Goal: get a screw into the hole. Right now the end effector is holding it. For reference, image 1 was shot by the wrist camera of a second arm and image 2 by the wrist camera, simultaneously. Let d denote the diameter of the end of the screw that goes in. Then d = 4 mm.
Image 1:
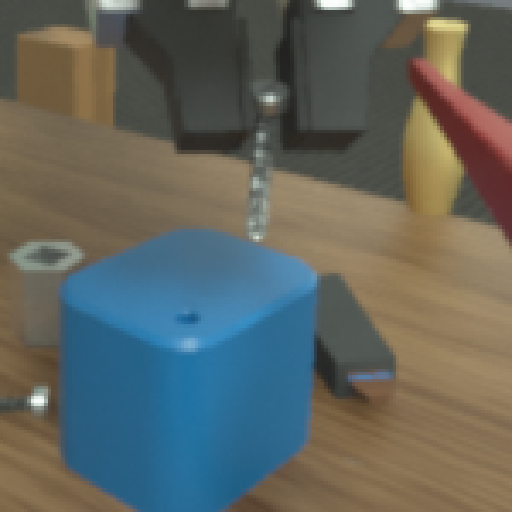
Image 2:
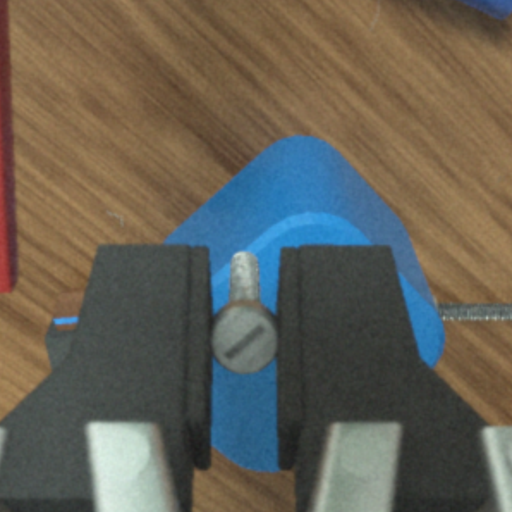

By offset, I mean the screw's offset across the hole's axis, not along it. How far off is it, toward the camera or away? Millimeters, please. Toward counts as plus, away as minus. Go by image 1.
+11.4 mm
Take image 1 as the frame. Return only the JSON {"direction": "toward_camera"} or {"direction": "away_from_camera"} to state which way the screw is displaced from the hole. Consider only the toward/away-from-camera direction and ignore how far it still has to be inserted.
{"direction": "toward_camera"}
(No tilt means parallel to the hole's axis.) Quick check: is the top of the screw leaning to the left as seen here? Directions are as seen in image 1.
No.
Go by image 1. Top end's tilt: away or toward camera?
toward
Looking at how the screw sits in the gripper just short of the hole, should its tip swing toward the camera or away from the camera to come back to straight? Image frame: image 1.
Its tip should swing 11° toward the camera.
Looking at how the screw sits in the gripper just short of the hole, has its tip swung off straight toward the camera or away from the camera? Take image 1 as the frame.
Its tip has swung 11° away from the camera.
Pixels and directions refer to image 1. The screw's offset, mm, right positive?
12.6 mm
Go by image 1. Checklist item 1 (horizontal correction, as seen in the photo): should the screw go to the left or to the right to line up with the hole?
Left
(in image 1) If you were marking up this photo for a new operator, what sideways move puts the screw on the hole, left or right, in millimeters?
Left, 12.6 mm
